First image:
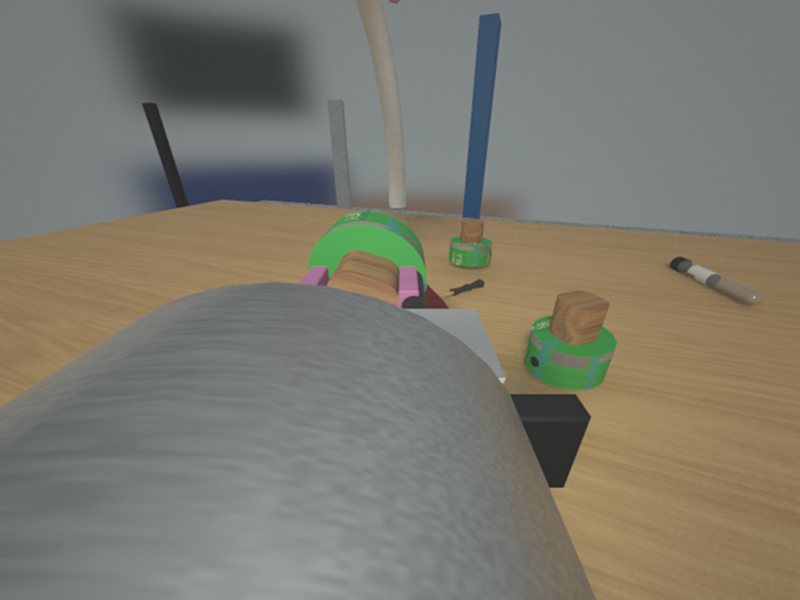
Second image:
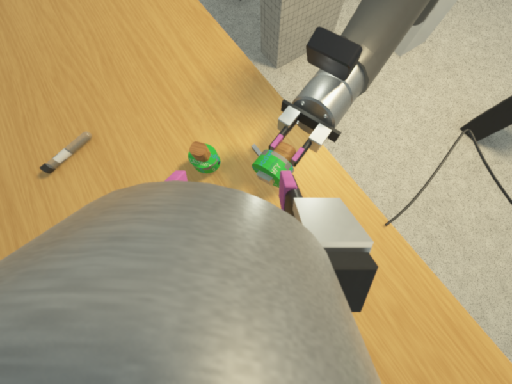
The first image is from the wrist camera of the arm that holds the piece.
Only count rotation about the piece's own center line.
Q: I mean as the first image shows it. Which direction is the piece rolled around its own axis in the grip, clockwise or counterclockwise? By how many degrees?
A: 18.5° clockwise
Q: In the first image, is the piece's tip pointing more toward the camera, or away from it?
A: Away
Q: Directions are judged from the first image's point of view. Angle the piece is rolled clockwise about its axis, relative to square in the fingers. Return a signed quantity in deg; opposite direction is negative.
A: 18.5
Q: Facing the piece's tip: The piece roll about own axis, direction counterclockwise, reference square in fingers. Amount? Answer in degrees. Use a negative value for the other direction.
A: 18.5
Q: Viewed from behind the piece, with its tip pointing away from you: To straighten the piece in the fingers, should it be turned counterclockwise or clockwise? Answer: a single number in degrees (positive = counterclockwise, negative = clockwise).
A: 18.5
